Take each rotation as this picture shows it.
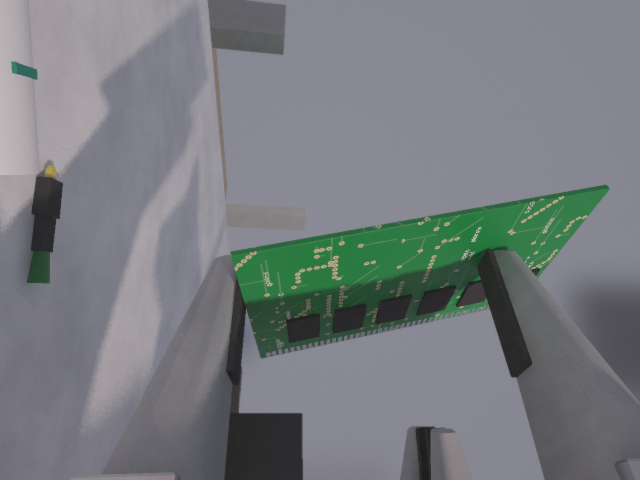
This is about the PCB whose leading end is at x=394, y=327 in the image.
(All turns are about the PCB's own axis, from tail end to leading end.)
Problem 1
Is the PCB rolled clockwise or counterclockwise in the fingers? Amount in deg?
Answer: Counterclockwise, 11°

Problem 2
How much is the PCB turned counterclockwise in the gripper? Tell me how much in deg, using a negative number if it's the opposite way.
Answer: 11
